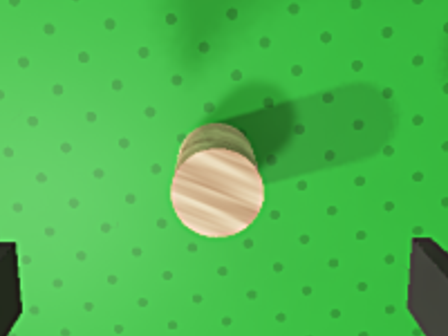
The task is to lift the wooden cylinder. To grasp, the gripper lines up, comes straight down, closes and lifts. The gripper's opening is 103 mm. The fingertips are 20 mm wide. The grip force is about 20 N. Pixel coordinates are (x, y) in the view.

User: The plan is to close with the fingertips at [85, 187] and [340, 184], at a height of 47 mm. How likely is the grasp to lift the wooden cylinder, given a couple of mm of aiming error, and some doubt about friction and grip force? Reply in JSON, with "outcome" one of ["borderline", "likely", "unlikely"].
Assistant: {"outcome": "likely"}
